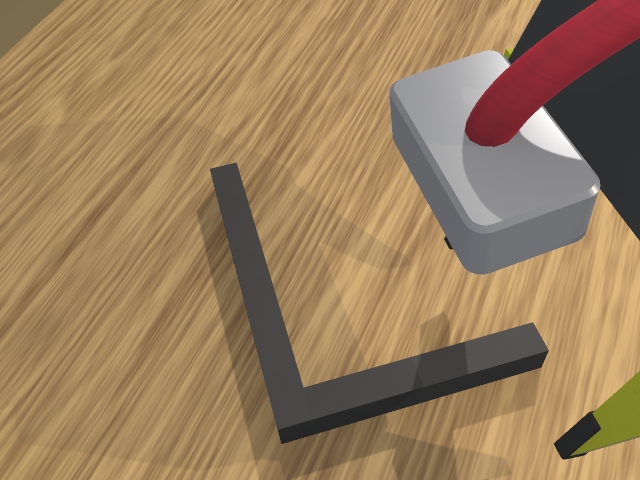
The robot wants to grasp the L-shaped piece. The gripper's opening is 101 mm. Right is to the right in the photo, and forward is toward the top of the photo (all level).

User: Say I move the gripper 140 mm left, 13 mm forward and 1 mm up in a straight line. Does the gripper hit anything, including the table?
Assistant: No
